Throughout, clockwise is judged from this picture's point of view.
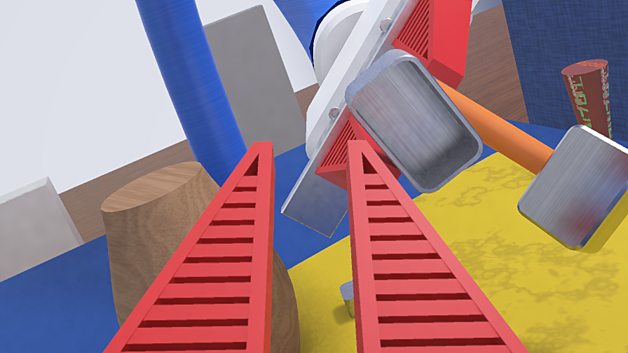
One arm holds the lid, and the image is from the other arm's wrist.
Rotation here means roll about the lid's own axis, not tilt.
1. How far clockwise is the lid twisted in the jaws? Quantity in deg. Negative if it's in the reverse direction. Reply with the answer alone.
20

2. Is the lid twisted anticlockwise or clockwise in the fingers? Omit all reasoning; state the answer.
Clockwise
